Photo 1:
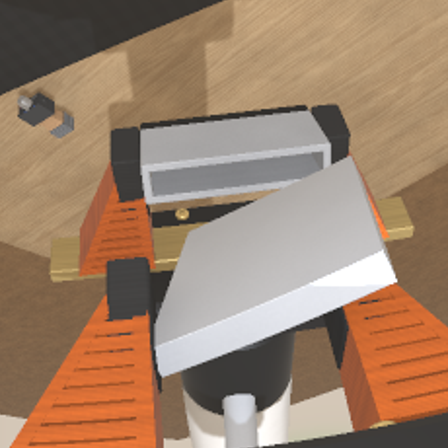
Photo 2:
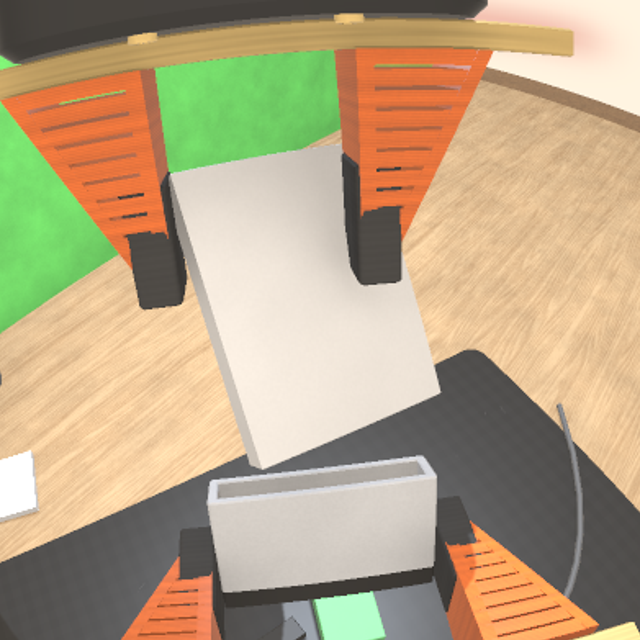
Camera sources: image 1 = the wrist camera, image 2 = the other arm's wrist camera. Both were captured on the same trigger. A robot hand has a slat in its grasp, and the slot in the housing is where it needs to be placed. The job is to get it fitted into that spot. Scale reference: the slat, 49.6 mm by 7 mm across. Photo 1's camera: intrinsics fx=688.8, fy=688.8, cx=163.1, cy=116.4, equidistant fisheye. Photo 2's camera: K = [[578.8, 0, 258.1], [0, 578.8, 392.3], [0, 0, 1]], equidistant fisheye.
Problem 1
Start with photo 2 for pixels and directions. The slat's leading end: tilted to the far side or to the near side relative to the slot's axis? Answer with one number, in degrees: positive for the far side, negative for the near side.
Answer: -9.2
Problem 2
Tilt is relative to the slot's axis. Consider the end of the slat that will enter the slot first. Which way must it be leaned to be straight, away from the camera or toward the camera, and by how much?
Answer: Away from the camera, 9.2°
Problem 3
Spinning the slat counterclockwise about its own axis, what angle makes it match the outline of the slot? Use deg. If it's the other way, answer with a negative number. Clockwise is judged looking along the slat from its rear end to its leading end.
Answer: -23.4
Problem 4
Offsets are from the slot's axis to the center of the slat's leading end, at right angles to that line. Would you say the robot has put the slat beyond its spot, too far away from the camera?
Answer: No
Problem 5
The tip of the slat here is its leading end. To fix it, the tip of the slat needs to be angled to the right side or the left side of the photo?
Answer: It needs to be angled to the left side.
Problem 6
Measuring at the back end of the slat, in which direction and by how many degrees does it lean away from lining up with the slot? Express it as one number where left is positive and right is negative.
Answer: +11.9°
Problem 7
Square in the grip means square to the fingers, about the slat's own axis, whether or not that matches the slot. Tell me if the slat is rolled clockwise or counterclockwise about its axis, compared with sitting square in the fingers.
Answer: counterclockwise
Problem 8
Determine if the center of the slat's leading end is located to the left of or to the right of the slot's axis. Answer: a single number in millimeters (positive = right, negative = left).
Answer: 8.0
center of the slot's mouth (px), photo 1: (238, 175)
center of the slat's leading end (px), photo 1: (274, 205)
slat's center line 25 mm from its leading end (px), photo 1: (272, 240)
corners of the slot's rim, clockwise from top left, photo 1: (149, 172), (323, 152), (324, 176), (153, 197)
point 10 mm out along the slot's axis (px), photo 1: (243, 191)
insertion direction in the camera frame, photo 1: [-0.04, -0.37, 0.93]
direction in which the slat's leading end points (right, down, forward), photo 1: [0.17, -0.21, 0.96]
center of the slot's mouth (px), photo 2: (321, 479)
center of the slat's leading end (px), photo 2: (351, 427)
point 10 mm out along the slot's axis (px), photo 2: (318, 441)
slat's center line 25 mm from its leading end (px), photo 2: (321, 322)
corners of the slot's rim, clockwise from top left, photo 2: (218, 482), (417, 459), (426, 473), (217, 498)
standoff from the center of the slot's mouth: 14.0 mm
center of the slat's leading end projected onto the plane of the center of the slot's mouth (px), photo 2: (354, 481)
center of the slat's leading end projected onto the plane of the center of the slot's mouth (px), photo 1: (265, 182)
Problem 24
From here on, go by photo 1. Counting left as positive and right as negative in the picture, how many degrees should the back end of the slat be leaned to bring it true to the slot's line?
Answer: -8.0°
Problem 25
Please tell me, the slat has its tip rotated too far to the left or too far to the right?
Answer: Too far to the right.
